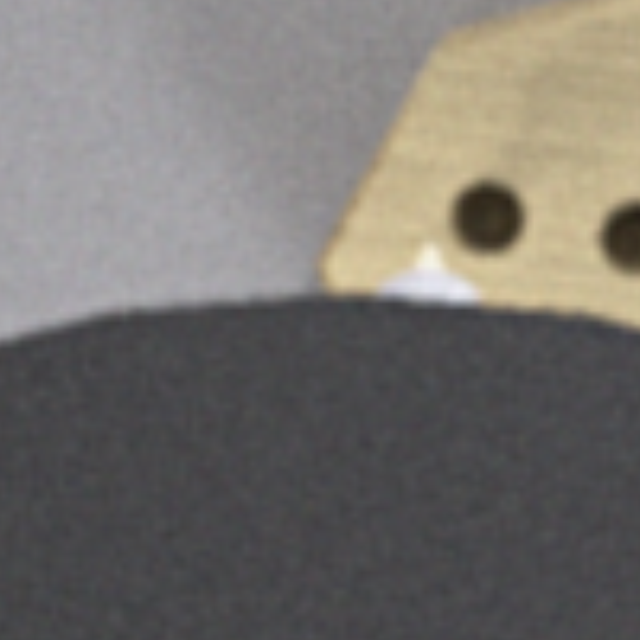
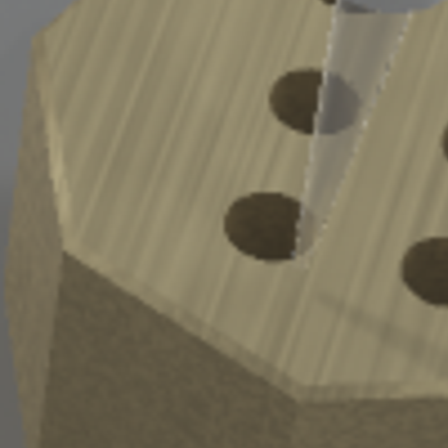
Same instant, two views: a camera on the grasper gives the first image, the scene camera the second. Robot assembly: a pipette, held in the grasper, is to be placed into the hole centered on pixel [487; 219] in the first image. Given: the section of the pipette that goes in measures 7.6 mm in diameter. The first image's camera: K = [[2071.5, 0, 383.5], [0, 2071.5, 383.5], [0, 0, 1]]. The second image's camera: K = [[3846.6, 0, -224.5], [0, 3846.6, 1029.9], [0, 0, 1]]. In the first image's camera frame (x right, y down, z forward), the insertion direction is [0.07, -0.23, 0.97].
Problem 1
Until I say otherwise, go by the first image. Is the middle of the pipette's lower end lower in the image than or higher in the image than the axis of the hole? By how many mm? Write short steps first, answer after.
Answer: Leading end at x=430, y=250, hole at x=487, y=219
Gap along the axis ≈ 2.5 mm
Pushed straight in, it lands at x=431, y=247
Its miss has a component of 28.7 px down in the image
Scale that way ≈ 8.3 px/mm
Offset = 28.7 / 8.3 = 3.5 mm
=> 3.5 mm lower
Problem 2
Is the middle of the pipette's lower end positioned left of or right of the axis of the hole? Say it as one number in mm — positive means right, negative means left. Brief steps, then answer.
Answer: Leading end at x=430, y=250, hole at x=487, y=219
Gap along the axis ≈ 2.5 mm
Pushed straight in, it lands at x=431, y=247
Its miss has a component of 56.1 px left
Scale that way ≈ 8.39 px/mm
Offset = 56.1 / 8.39 = 6.7 mm
=> -6.7
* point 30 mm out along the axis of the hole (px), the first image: x=480, y=262
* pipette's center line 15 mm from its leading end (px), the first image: x=428, y=279
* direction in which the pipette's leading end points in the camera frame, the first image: [0.03, -0.28, 0.96]
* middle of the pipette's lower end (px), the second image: x=300, y=264
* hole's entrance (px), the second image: x=270, y=226
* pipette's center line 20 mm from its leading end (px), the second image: x=343, y=112
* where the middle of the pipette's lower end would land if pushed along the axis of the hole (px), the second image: x=296, y=282
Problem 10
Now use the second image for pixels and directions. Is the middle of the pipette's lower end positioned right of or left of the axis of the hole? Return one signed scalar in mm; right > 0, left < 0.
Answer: +3.6
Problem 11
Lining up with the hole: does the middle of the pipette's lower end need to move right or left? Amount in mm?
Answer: 3.6 mm left
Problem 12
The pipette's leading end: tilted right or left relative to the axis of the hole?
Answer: left
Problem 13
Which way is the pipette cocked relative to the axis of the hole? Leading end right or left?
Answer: left
